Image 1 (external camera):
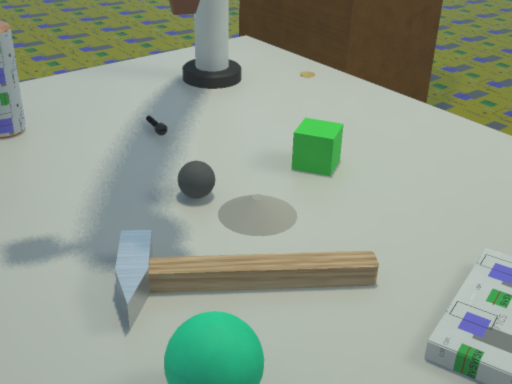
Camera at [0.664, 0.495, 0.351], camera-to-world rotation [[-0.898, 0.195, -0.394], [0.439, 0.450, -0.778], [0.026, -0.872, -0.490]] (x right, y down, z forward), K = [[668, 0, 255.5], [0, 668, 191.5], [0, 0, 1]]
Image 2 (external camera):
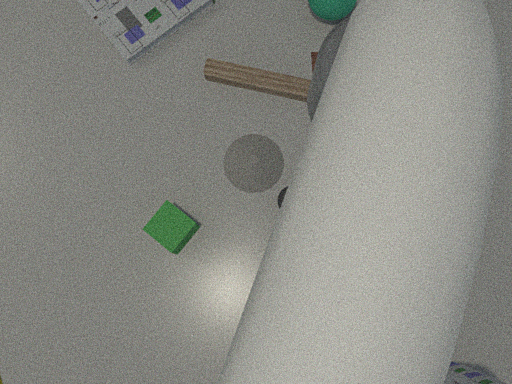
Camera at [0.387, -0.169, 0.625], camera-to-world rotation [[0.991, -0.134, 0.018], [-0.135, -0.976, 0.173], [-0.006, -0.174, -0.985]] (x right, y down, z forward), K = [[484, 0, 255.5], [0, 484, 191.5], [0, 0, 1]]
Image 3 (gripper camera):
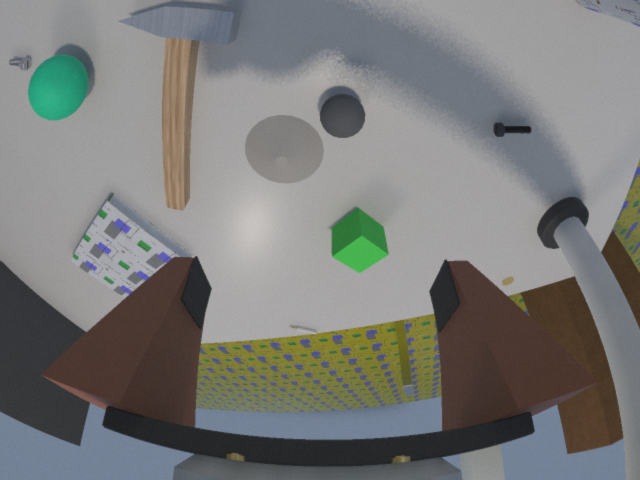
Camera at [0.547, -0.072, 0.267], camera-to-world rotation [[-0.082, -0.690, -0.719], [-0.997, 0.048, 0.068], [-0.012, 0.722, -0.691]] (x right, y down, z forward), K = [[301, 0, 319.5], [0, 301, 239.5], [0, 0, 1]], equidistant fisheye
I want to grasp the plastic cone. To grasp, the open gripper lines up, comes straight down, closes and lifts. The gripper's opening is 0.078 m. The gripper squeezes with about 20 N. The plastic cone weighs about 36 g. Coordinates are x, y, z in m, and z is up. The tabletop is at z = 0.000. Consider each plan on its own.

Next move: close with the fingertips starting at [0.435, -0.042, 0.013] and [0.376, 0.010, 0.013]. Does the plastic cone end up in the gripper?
No

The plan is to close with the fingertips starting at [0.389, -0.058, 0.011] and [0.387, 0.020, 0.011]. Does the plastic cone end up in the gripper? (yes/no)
no
